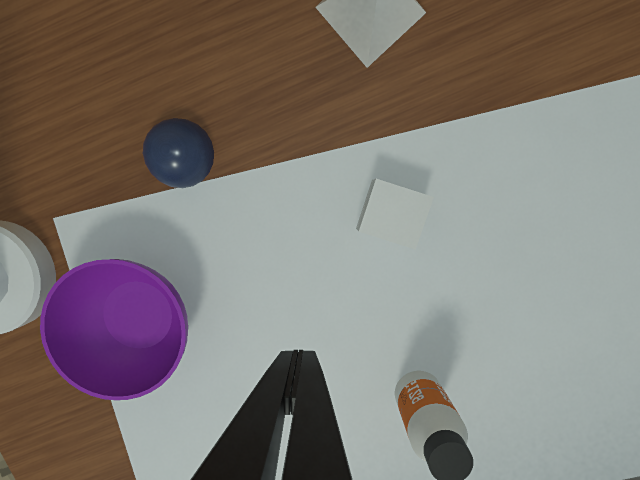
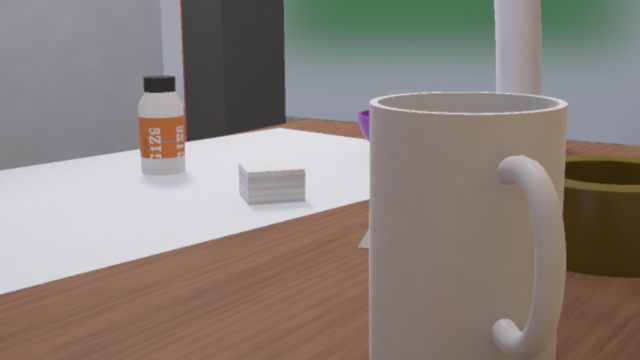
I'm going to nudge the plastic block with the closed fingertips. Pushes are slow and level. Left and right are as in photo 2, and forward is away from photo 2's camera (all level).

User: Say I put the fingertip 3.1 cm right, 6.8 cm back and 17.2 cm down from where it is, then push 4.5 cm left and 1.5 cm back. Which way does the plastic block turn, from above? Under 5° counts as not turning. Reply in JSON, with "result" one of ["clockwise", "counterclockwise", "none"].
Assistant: {"result": "clockwise"}
